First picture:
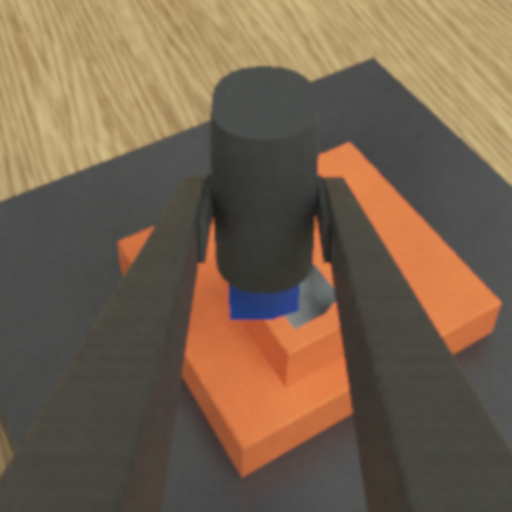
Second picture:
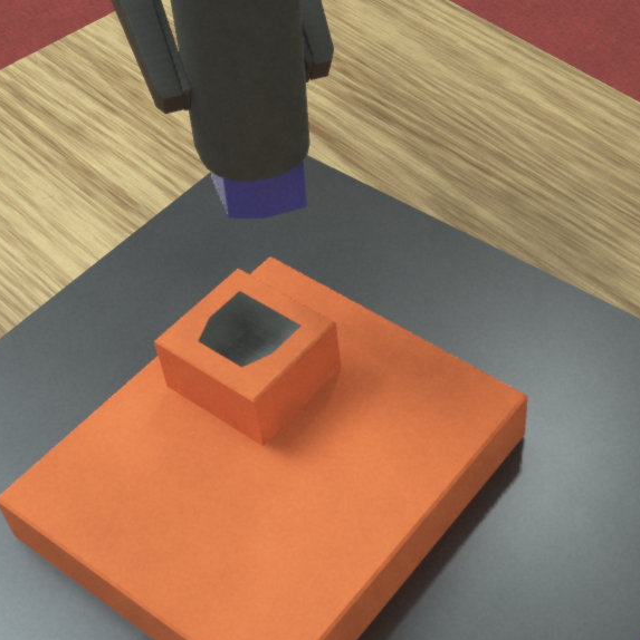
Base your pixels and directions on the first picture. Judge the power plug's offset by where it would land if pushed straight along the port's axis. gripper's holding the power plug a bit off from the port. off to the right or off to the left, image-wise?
to the left

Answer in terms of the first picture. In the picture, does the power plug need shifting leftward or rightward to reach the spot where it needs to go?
It needs shifting rightward.

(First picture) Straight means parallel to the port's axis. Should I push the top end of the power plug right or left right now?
Right

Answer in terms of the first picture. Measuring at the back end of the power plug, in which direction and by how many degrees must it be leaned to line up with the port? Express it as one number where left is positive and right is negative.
-1.9°

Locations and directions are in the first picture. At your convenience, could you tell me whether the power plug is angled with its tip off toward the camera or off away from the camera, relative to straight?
Toward

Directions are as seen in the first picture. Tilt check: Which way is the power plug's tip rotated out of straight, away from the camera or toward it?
The tip is rotated 2.3° toward the camera.

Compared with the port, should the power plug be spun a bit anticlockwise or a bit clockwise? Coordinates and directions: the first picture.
anticlockwise

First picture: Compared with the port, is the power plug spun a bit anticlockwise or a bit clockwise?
clockwise

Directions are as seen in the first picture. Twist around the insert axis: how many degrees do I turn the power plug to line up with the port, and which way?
31.3°, counterclockwise

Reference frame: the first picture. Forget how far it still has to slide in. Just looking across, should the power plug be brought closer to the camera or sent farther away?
farther away

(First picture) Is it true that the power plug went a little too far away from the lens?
No
